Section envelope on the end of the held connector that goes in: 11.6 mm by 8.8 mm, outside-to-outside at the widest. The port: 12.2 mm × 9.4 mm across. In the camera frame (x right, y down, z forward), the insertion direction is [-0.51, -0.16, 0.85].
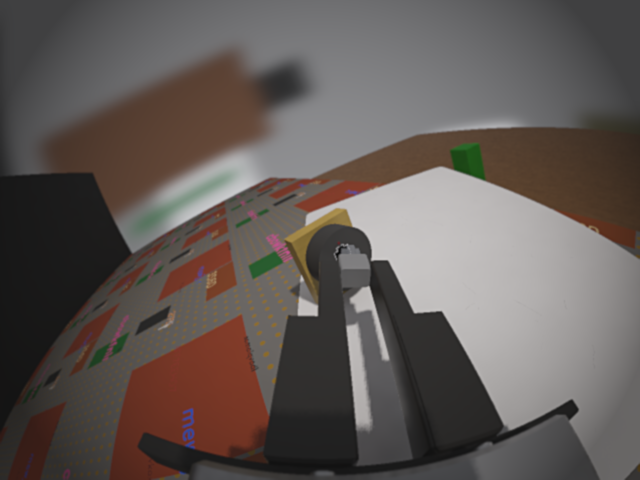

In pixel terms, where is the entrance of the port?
(342, 253)

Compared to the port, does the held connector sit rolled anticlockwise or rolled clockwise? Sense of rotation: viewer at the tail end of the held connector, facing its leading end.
Clockwise

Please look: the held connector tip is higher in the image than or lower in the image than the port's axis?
Higher

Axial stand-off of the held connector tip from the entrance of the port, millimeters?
13.1 mm

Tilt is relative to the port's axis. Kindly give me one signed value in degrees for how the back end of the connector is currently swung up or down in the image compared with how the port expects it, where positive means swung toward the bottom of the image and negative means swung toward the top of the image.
+21.7°

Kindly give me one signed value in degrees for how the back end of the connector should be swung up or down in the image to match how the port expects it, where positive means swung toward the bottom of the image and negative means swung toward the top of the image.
-21.7°

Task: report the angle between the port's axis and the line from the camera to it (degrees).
38.2°

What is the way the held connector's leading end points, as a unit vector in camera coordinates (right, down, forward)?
[0.02, -0.37, 0.93]

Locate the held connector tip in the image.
(349, 252)

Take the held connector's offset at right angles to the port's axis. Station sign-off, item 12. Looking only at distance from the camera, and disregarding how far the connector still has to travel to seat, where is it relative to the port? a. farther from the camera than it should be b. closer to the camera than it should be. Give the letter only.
b

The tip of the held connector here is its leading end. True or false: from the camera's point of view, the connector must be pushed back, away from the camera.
True

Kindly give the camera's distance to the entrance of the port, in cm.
18.0 cm

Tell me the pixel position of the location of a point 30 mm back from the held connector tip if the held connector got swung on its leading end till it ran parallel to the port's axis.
(381, 263)

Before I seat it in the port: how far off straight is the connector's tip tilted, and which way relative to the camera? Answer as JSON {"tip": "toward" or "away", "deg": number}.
{"tip": "away", "deg": 25.8}

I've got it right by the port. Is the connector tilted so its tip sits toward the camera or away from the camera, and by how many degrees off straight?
Tip away from the camera, 25.8°

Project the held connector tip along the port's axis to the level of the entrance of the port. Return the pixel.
(338, 248)
